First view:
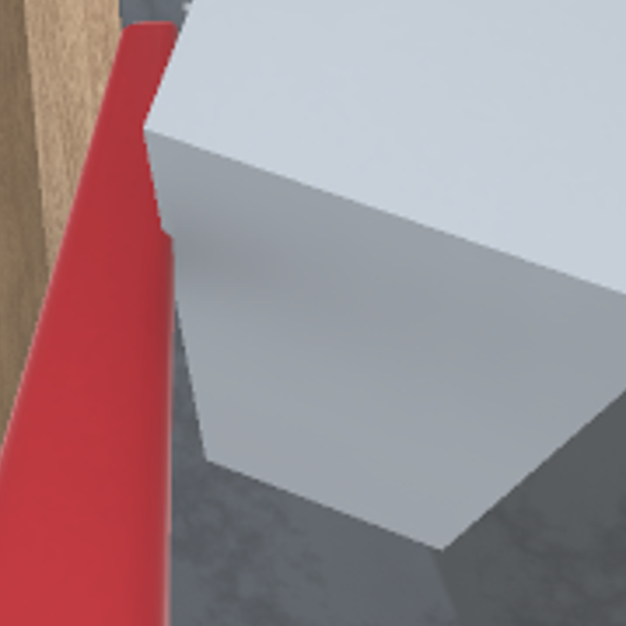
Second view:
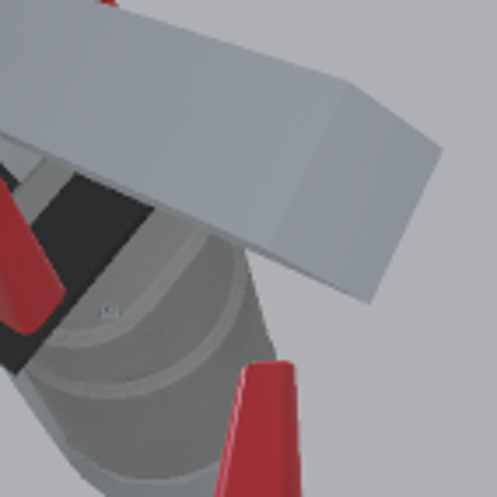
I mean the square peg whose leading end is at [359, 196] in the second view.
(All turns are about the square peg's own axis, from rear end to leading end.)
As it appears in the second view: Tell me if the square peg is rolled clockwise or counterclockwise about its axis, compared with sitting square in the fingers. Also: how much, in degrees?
counterclockwise, 20 deg

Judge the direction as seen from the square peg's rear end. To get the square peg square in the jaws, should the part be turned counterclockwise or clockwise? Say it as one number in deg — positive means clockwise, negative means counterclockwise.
-20

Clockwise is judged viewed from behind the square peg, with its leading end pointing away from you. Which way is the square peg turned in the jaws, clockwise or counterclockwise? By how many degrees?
clockwise, 20 deg
